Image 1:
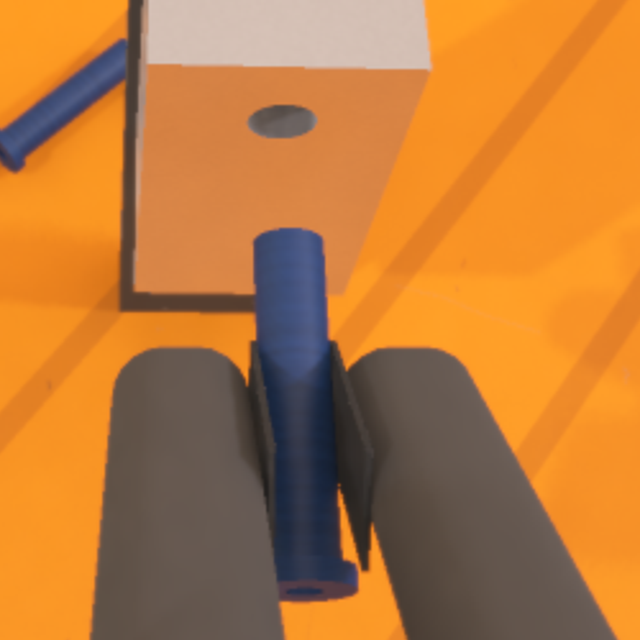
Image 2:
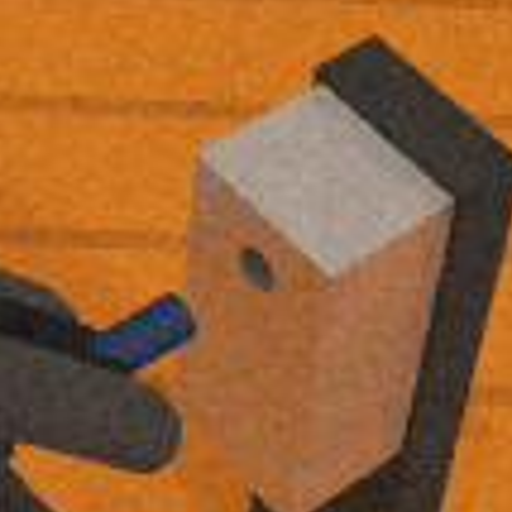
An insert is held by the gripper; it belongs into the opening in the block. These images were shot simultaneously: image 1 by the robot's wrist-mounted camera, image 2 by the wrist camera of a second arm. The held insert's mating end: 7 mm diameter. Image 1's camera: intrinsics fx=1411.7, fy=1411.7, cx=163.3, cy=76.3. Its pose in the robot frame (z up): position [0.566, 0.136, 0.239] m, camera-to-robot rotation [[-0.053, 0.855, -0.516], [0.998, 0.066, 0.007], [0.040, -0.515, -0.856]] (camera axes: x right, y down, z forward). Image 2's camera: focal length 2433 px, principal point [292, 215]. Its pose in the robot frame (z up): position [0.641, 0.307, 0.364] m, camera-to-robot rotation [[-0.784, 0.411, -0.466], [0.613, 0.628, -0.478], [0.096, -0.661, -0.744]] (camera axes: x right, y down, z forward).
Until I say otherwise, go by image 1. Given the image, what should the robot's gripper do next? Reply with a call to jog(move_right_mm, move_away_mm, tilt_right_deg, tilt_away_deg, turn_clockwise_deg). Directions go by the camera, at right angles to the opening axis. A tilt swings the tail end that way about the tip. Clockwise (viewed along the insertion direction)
jog(0.0, 0.0, 0, 0, 0)

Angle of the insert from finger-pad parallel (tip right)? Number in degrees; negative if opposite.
0
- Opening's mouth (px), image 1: [282, 122]
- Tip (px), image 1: [288, 242]
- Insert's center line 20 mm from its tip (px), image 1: [297, 443]
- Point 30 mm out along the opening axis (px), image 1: [296, 404]
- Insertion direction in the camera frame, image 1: [0.00, -0.86, 0.52]
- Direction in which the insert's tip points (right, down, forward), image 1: [0.00, -0.86, 0.52]
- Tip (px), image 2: [179, 315]
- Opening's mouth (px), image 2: [257, 269]
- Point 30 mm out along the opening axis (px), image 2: [83, 373]
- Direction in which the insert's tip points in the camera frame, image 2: [0.75, -0.44, 0.49]
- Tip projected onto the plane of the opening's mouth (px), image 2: [257, 269]
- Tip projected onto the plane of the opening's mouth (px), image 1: [282, 121]
